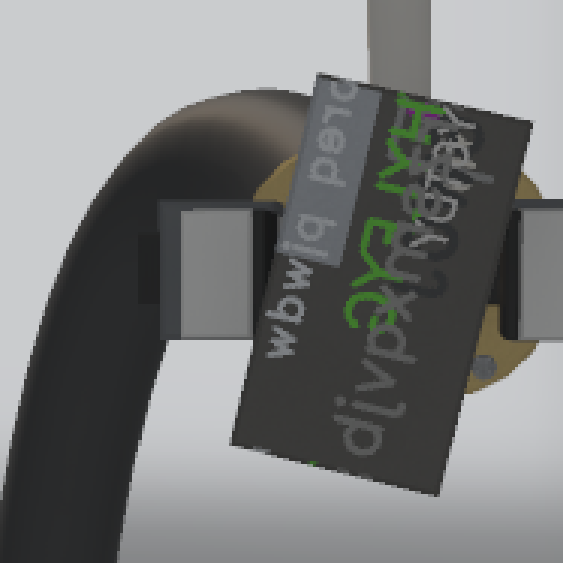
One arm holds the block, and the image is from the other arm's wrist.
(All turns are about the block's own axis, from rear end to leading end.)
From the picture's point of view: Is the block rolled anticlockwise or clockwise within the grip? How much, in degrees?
Clockwise, 13°
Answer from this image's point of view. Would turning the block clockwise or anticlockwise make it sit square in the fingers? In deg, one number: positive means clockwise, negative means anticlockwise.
-13
